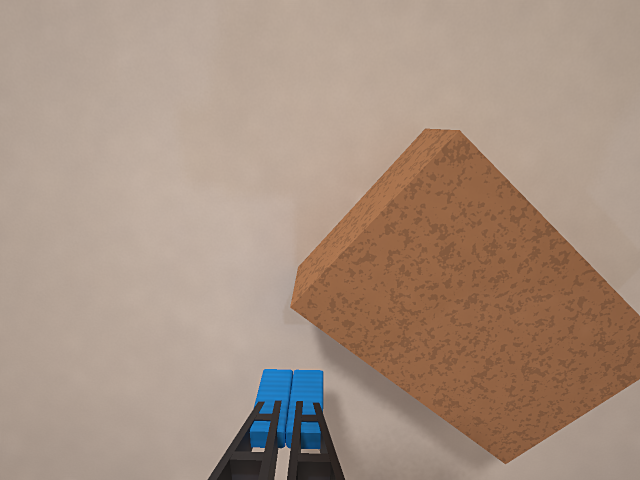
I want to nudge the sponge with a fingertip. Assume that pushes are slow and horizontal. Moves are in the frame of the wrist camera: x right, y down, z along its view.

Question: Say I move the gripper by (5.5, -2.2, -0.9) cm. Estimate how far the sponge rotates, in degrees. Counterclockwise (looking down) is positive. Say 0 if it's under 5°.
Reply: 0
